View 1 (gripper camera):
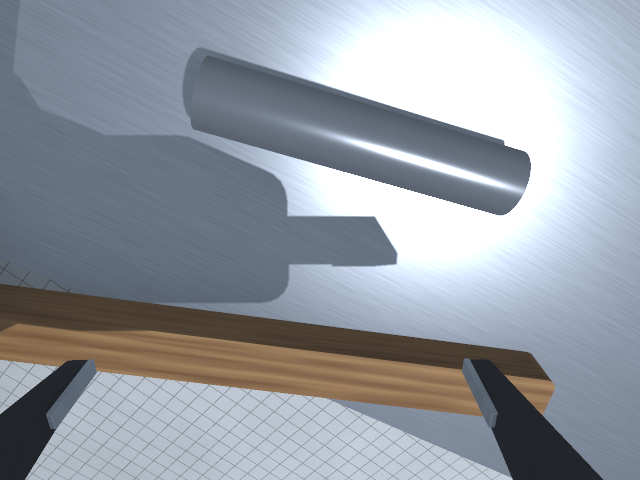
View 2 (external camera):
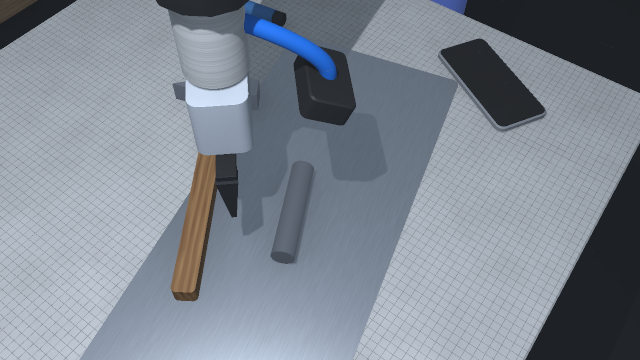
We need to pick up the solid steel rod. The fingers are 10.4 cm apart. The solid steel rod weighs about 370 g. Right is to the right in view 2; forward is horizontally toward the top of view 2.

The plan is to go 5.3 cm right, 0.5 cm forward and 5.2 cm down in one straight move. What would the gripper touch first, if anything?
The solid steel rod
